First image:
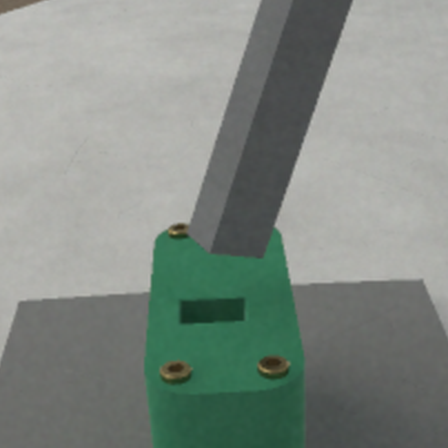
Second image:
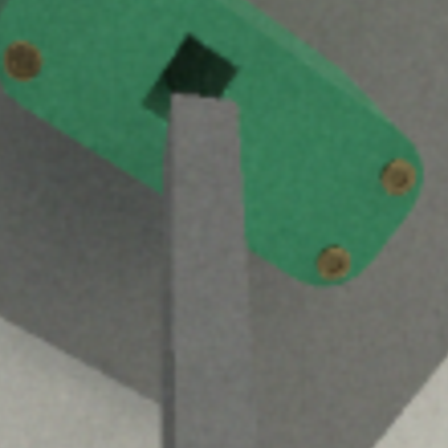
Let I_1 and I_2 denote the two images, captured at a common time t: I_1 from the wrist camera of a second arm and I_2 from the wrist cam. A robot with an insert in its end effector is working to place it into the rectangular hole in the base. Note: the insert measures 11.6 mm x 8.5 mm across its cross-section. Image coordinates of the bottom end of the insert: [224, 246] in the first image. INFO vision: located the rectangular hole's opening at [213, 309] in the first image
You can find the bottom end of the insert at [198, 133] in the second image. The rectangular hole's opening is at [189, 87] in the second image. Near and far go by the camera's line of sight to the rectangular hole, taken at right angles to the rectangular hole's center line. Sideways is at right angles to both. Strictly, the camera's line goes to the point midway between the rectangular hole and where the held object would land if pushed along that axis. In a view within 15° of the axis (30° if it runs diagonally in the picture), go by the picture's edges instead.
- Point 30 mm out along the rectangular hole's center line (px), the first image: [204, 155]
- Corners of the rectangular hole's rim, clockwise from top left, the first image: [180, 299], [244, 296], [246, 319], [180, 323]
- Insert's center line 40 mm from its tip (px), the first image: [295, 32]
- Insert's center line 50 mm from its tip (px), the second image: [206, 407]
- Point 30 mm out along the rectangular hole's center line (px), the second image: [220, 149]
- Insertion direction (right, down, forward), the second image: [-0.16, -0.49, 0.86]
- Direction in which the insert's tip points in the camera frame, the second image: [-0.04, -0.76, 0.65]
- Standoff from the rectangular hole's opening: 11.9 mm
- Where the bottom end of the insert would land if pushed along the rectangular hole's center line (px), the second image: [187, 109]
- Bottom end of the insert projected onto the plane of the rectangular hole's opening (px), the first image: [227, 304]

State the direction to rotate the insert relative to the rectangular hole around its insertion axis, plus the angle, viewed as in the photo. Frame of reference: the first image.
clockwise, 28°

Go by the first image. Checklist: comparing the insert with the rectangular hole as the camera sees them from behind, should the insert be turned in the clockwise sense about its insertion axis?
Yes

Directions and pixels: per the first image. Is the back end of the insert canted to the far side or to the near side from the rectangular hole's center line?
Far side

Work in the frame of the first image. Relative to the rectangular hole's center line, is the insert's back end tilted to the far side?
Yes

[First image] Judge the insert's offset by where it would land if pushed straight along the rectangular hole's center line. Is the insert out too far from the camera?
Yes

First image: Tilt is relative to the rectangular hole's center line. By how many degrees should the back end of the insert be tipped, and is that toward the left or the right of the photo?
20°, toward the left.
